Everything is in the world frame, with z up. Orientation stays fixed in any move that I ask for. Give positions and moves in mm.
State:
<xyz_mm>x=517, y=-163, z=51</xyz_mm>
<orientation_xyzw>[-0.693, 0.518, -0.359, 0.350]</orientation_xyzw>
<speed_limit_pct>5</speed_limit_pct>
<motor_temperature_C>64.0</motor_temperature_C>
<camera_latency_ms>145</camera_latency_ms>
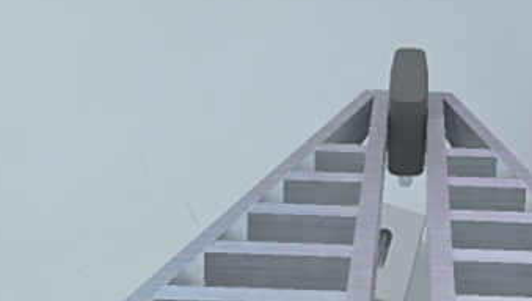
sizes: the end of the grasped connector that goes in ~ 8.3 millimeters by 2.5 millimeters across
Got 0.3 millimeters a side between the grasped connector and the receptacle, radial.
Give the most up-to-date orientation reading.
[-0.693, 0.518, -0.359, 0.350]
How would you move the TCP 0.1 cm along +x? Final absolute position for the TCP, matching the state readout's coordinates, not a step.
x=518, y=-163, z=51
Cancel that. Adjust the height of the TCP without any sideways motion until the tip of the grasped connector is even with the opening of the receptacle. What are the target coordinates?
x=517, y=-163, z=24
